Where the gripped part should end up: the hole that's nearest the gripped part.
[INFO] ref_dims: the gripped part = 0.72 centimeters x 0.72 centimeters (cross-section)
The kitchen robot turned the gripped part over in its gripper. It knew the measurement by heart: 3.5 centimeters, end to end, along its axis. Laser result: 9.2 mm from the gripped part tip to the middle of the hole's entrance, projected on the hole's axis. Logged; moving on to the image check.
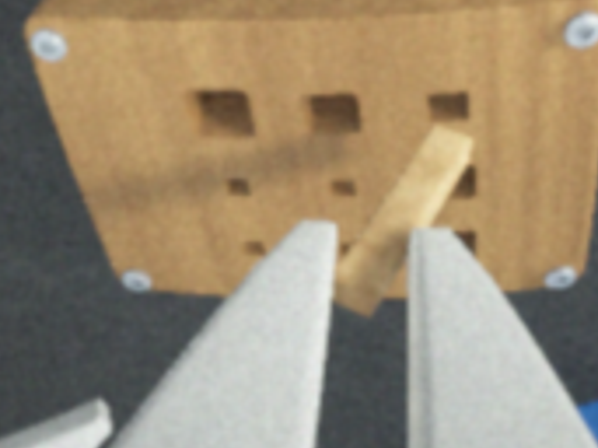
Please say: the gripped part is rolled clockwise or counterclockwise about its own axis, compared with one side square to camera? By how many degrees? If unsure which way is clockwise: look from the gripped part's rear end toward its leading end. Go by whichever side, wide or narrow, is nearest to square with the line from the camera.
Can't tell exactly from this view: somewhere between 11.0° clockwise and 18.0° counterclockwise. I'd look again from closer, or from another side.

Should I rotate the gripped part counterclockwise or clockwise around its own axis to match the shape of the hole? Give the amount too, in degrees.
Can't tell exactly from this view: probably between 6.0° clockwise and 23.0° counterclockwise. A closer look or another angle would help.

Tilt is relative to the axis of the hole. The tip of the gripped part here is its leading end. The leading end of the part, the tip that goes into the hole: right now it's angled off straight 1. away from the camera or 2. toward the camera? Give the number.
2

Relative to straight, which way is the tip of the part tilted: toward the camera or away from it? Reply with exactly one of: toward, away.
toward

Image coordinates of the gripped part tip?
(450, 143)

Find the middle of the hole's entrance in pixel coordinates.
(447, 108)

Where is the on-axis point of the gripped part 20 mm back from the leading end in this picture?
(396, 228)

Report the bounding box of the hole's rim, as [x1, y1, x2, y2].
[426, 92, 468, 124]

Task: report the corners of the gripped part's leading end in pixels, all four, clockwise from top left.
(432, 123), (472, 138), (467, 163), (428, 149)

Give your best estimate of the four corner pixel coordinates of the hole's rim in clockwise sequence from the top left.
(426, 95), (468, 92), (468, 121), (427, 124)

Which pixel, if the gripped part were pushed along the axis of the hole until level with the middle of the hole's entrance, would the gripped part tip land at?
(447, 108)

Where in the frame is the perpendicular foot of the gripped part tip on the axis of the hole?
(449, 143)
